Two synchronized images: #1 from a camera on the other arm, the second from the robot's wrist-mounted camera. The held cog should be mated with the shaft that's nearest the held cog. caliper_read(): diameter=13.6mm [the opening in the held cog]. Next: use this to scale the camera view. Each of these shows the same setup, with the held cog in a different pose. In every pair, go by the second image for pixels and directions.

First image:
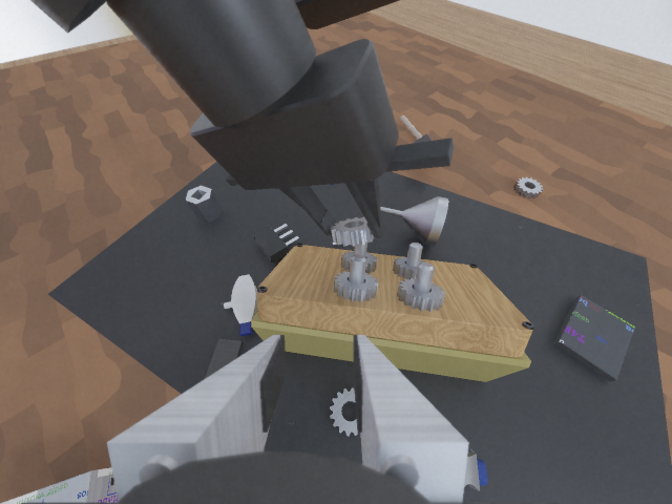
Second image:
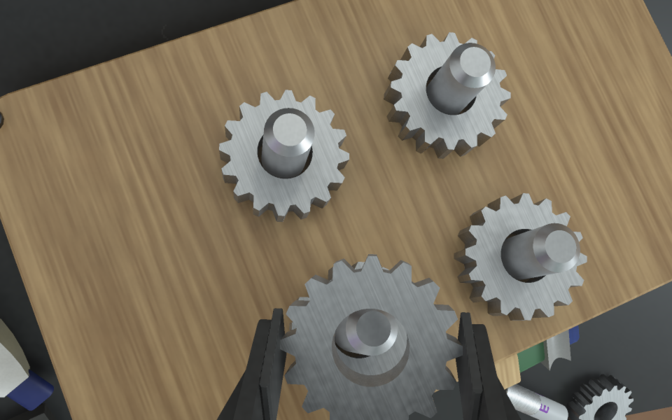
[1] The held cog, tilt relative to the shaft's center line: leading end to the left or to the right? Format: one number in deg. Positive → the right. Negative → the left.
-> 11
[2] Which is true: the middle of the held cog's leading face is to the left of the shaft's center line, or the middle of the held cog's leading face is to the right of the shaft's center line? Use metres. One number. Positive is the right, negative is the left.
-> -0.003
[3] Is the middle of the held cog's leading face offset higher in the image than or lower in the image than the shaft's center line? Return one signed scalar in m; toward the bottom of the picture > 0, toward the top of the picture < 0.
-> 0.002
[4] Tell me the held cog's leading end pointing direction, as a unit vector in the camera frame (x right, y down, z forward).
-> [0.05, 0.03, 1.00]
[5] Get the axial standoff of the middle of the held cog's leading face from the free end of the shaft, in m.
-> 0.014

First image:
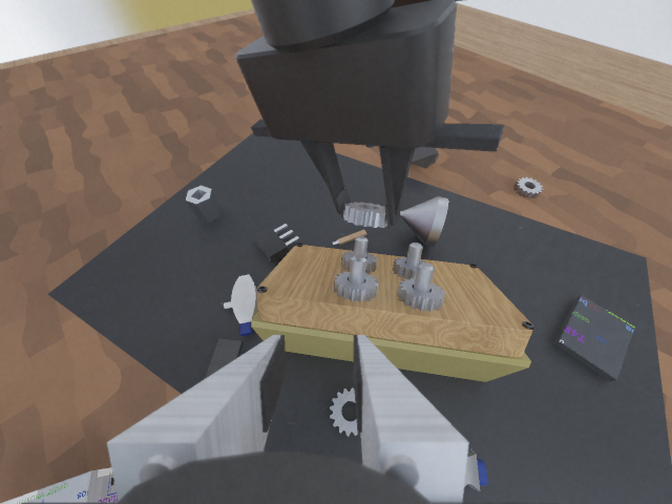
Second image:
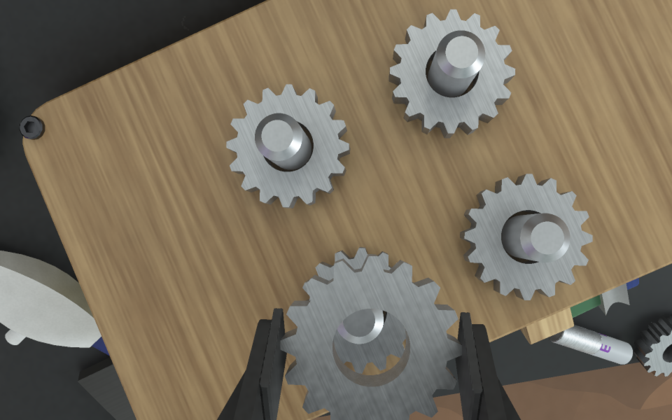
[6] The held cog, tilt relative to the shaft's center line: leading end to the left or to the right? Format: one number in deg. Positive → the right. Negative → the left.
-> -2
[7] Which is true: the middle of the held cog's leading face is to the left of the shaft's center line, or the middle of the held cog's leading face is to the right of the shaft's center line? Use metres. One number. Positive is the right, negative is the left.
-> 0.003
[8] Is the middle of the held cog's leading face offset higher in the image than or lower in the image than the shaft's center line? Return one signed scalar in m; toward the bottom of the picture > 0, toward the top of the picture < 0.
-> 0.000
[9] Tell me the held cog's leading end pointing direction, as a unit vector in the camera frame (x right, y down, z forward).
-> [0.03, 0.03, 1.00]
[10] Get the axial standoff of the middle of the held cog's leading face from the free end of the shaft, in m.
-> 0.026

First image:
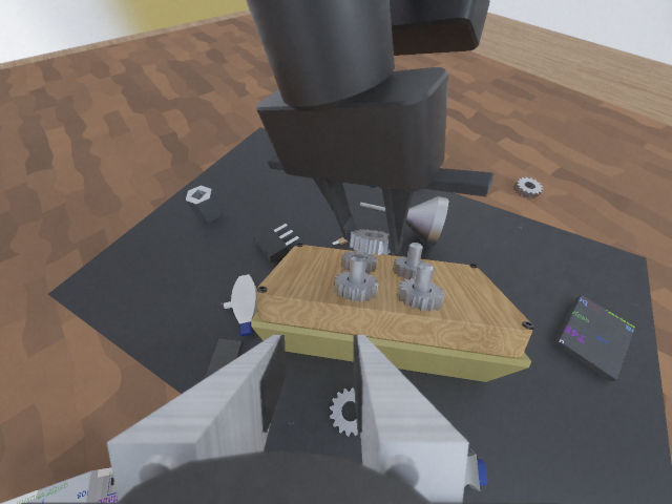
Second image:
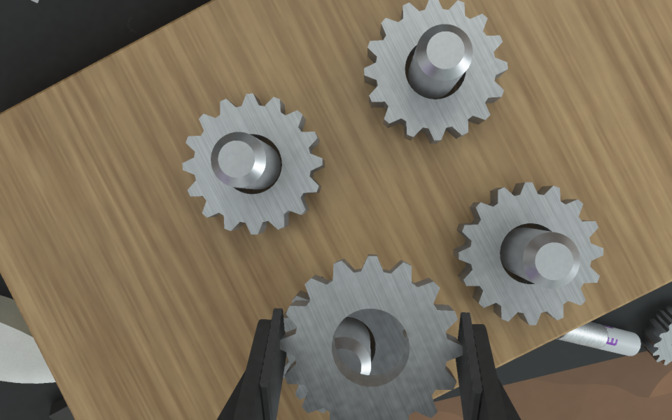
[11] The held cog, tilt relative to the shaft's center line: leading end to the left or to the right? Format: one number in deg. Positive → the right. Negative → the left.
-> 1
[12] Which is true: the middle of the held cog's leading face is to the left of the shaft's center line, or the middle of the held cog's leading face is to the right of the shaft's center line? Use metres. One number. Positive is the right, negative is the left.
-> 0.005
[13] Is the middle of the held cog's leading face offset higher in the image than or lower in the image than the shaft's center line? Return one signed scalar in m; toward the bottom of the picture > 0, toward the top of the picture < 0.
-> -0.007
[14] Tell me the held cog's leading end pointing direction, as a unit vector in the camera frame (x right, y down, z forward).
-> [0.05, 0.03, 1.00]
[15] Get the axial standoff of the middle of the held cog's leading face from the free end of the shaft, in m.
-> 0.006

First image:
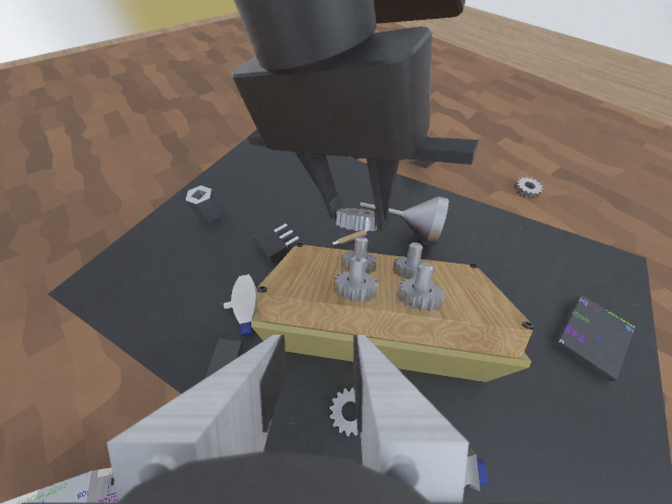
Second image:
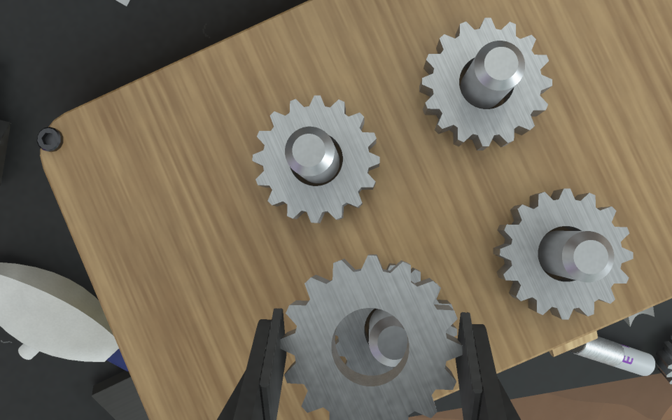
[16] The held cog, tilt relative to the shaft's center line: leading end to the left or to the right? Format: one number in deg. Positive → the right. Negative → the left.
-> 1
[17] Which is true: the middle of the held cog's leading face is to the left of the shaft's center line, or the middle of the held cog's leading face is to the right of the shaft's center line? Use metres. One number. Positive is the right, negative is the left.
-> -0.005
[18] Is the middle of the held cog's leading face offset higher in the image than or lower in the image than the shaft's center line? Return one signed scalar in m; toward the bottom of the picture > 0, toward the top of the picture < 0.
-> -0.004
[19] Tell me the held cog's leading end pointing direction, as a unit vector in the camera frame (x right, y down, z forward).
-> [0.07, 0.04, 1.00]
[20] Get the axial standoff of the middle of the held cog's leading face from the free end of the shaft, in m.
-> 0.020

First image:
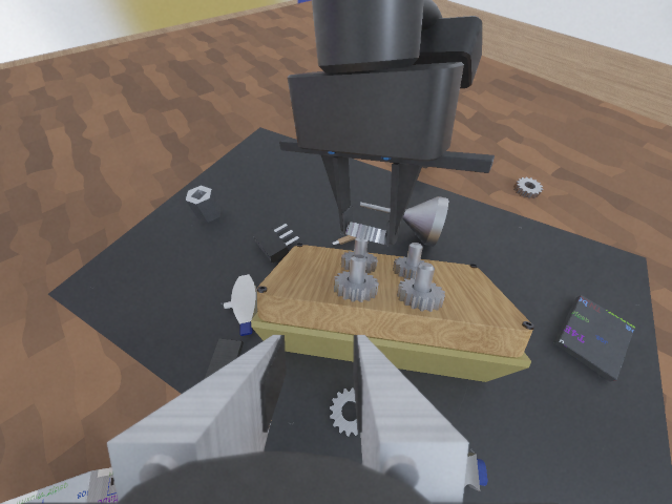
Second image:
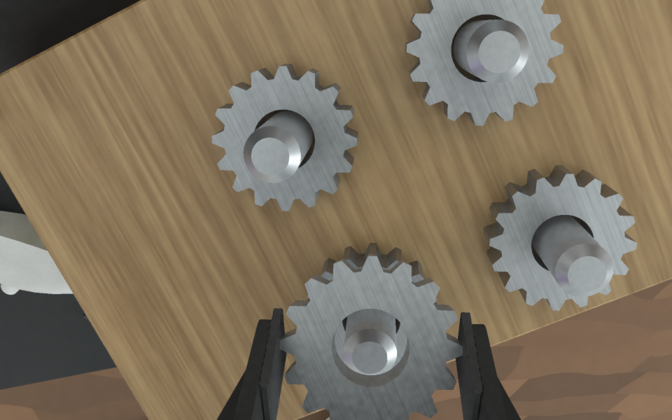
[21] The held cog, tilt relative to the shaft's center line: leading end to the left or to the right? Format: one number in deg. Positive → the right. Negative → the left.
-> 0
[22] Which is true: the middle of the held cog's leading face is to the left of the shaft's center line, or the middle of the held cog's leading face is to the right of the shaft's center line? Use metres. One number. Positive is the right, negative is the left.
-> 0.000
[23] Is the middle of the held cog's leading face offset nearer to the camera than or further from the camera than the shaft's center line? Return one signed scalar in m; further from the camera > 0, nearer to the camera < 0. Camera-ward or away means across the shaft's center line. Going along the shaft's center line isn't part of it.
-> -0.009
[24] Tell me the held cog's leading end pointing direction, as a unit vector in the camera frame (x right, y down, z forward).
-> [0.05, 0.03, 1.00]
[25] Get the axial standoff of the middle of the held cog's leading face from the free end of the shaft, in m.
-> 0.010
